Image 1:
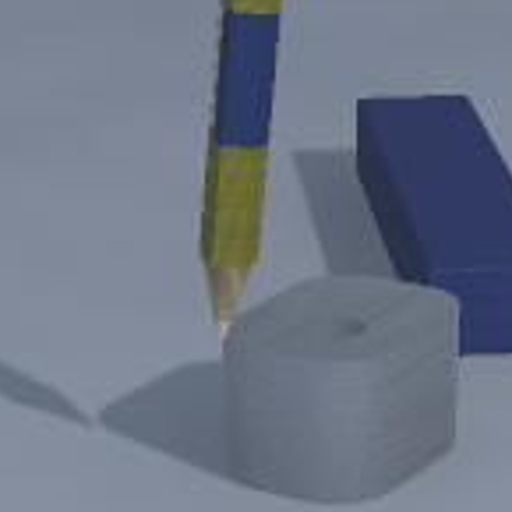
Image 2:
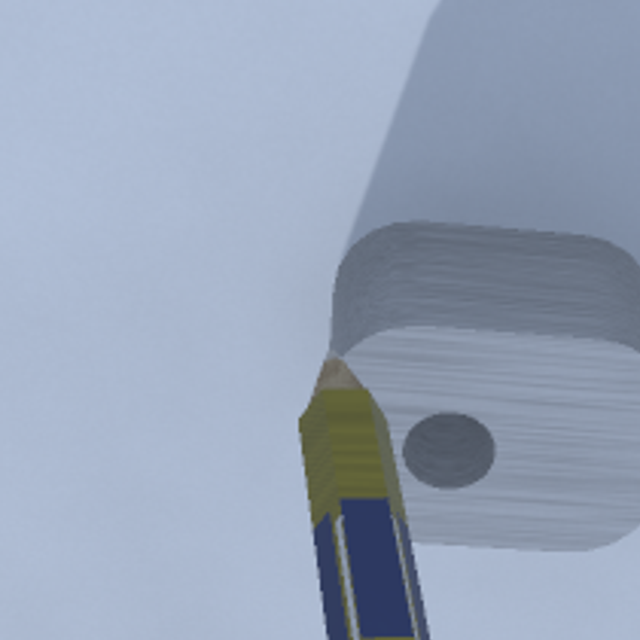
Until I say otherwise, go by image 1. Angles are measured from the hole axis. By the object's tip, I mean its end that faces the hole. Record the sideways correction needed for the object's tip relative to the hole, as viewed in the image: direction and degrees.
Right, 5°
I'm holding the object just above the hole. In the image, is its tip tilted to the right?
No
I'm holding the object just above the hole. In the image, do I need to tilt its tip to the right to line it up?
Yes
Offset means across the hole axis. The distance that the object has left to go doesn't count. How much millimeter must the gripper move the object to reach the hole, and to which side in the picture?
18 mm to the right
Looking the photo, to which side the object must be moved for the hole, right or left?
Right
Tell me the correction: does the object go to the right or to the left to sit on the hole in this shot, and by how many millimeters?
To the right, 18 millimeters
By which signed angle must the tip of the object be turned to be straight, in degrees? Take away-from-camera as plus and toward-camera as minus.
+5°
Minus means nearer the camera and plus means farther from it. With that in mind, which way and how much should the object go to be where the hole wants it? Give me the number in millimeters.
+6 mm
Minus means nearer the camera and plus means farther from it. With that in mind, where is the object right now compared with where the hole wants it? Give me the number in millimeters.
-6 mm
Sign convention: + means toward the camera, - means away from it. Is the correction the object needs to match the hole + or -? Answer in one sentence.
The correction is -.
